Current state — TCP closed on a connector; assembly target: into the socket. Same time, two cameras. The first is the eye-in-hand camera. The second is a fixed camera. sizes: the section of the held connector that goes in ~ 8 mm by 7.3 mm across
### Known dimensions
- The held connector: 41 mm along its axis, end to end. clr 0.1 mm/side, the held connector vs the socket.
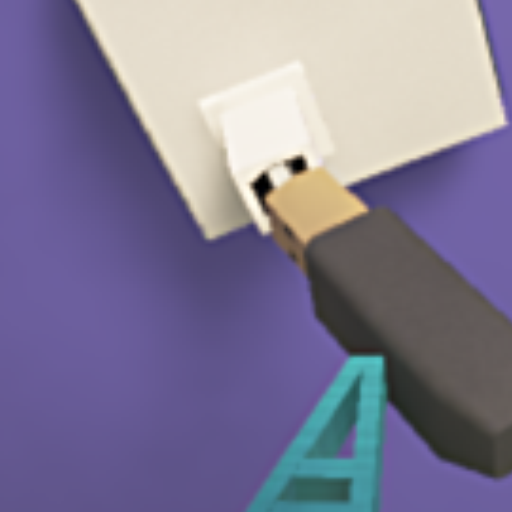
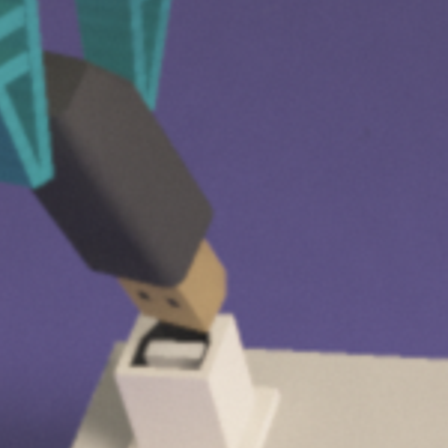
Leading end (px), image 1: [295, 204]
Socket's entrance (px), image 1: [285, 189]
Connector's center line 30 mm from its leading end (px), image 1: [450, 366]
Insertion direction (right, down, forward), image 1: [-0.30, -0.67, 0.68]
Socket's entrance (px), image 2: [173, 344]
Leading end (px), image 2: [190, 295]
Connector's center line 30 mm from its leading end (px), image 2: [86, 145]
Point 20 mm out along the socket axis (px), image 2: [131, 204]
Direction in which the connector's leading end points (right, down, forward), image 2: [0.21, 0.37, 0.91]
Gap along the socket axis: 8.7 mm
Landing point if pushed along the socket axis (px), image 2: [207, 355]
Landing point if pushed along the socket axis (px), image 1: [283, 159]
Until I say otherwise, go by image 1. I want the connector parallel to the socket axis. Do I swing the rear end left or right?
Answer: Left
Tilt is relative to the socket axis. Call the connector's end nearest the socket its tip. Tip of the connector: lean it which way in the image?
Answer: Right
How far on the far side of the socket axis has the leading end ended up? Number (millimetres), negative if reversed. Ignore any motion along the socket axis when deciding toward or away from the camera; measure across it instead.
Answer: -4.4
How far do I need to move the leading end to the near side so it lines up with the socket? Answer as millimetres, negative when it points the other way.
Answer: -4.4
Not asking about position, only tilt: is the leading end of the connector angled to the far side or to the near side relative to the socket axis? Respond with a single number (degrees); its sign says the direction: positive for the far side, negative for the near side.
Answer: 0
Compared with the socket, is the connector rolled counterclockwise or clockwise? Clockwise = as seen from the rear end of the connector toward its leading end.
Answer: Clockwise
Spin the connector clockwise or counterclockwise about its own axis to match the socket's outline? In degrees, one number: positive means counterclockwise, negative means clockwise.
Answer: +12
